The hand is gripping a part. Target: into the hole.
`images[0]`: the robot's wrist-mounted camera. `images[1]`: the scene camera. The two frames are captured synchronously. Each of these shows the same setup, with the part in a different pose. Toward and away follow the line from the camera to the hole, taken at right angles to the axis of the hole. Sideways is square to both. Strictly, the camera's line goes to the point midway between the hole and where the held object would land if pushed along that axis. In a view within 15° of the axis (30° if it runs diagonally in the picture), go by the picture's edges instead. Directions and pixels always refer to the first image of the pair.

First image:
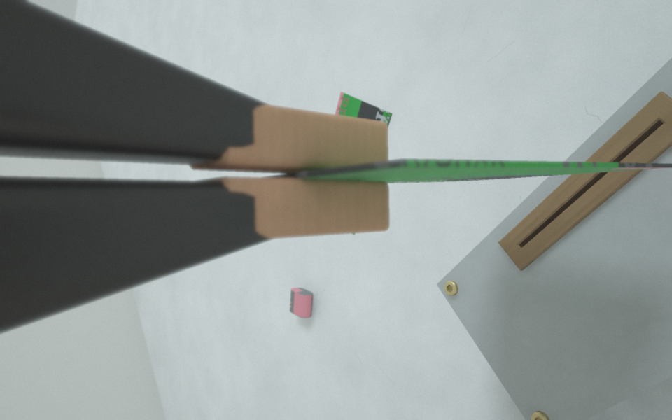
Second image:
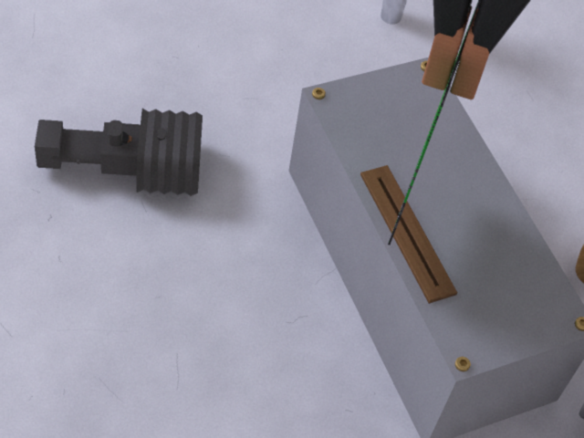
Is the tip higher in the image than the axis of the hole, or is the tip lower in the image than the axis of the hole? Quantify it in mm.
4.6 mm higher
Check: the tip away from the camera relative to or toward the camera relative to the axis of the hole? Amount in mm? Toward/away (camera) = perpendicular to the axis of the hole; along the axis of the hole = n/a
1.3 mm toward
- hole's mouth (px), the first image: [581, 191]
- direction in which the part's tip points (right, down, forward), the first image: [0.79, -0.06, 0.61]

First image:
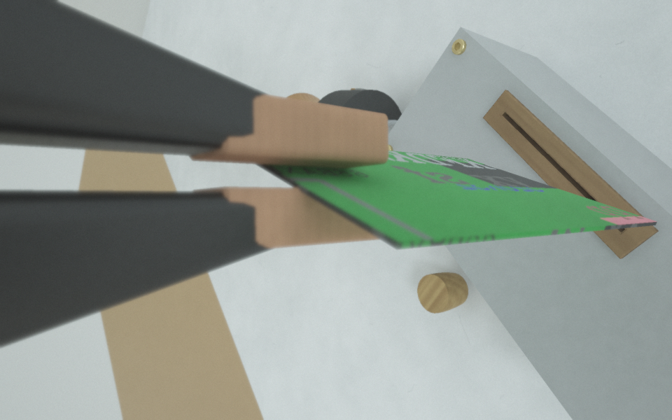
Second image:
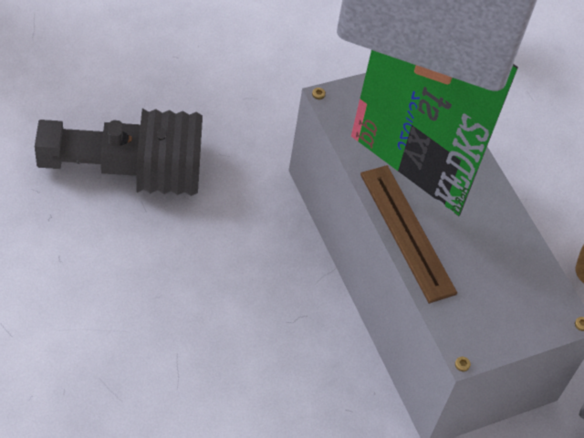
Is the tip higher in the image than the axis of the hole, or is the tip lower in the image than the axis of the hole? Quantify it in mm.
6.1 mm lower
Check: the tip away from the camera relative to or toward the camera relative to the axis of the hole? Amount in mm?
8.9 mm toward
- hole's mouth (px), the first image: [556, 166]
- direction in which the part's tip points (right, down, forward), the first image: [0.78, -0.01, 0.63]

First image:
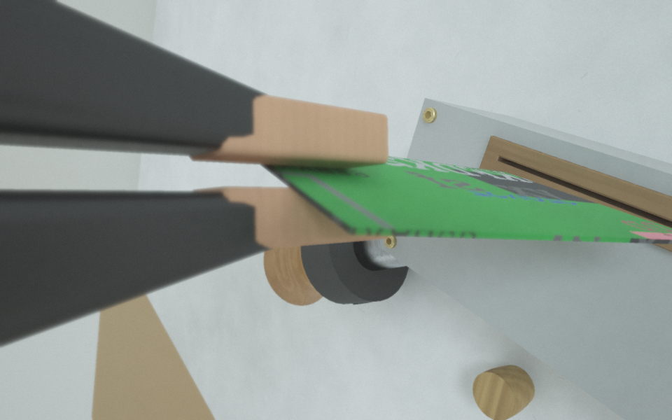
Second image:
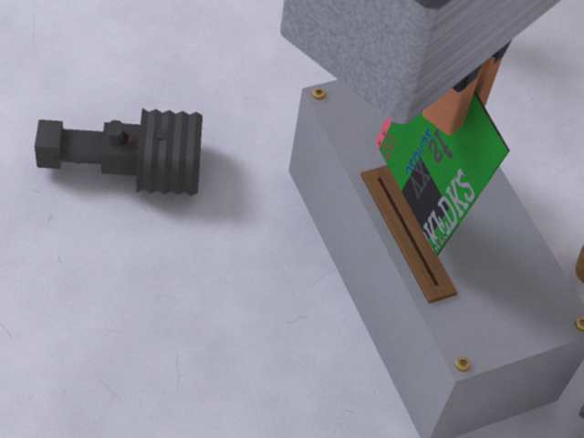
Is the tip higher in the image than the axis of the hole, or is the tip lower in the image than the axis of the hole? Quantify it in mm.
3.3 mm lower
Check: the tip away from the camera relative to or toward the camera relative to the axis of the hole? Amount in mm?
7.2 mm toward
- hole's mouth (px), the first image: [578, 189]
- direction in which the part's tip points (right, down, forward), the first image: [0.87, 0.05, 0.50]

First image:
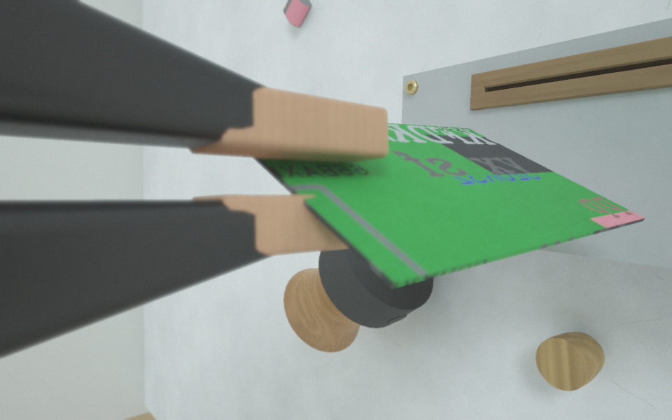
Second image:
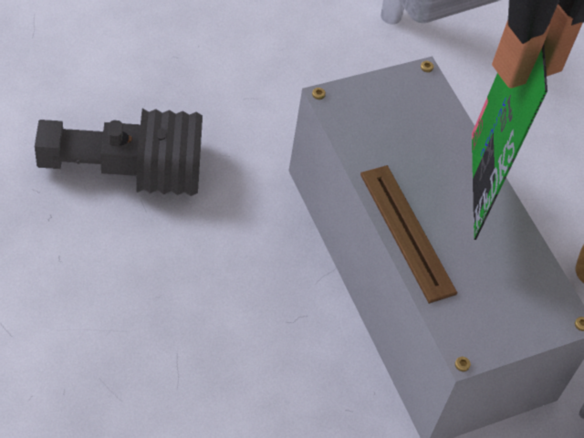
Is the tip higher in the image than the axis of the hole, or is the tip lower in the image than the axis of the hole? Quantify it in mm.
25.5 mm lower
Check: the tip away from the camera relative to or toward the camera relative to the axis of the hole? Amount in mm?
10.7 mm toward
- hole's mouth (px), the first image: [565, 77]
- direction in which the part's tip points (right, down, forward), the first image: [0.77, -0.08, 0.63]

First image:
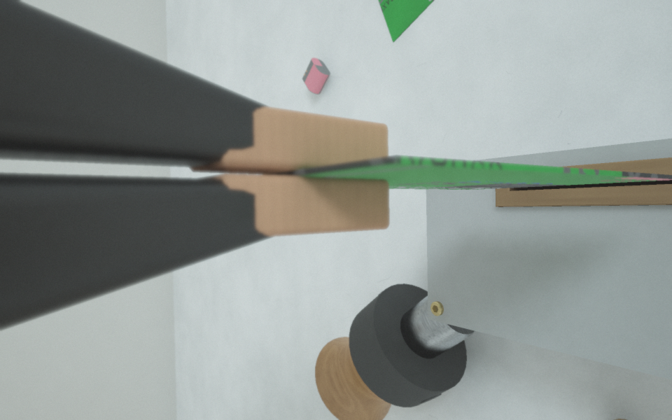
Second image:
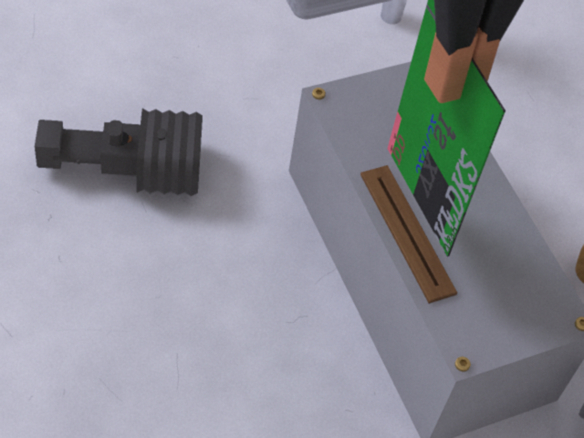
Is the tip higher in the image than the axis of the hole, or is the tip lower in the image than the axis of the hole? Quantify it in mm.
0.1 mm lower
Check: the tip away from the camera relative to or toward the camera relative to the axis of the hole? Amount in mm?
0.0 mm
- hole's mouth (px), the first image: [592, 184]
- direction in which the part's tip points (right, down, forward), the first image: [0.80, -0.02, 0.59]
